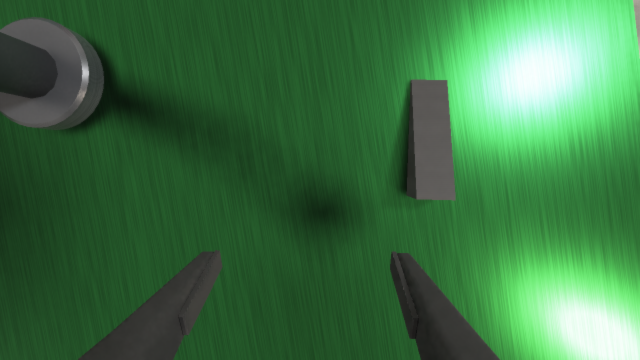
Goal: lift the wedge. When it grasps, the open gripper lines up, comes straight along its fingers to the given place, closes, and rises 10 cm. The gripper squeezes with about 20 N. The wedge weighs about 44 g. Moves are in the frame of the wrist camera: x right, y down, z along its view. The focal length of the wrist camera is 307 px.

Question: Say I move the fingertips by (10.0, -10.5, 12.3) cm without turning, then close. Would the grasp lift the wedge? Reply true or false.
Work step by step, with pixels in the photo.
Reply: Open fingertips: (388, 94) and (477, 93)
Their height above the table: 0.6 cm
Way in: clear.
The fingers overlap it by 0.4 cm from their tips.
Width at the pads: 2.9 cm
Once gripped, the pads press on it head-on.
Weight: about 44 g
Center of mass: (429, 154)
The pads can hold that.
Answer: true

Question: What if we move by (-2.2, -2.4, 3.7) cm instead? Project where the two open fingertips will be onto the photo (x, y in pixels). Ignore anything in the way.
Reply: (203, 197) and (334, 198)

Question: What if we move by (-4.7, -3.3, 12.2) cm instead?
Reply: (211, 181) and (299, 181)

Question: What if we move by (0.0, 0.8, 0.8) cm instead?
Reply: (226, 271) and (385, 273)

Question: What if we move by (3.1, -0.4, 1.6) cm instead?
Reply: (296, 242) and (447, 243)

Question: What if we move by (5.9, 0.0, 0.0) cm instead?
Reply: (356, 258) and (527, 259)

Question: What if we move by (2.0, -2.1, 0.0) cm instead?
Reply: (267, 210) and (436, 211)

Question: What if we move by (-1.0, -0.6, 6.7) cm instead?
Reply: (238, 222) and (350, 223)

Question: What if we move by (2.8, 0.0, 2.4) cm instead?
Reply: (291, 246) and (435, 247)
